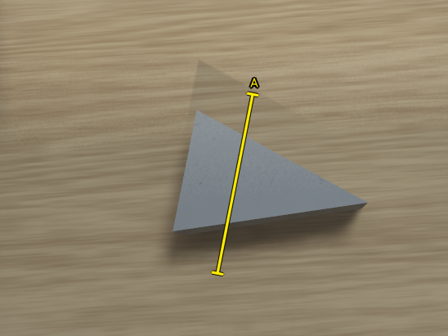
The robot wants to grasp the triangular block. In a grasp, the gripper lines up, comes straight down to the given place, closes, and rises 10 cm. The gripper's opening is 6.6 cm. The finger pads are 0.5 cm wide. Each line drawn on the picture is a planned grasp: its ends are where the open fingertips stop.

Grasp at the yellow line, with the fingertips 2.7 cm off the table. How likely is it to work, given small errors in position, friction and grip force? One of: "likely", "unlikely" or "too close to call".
unlikely
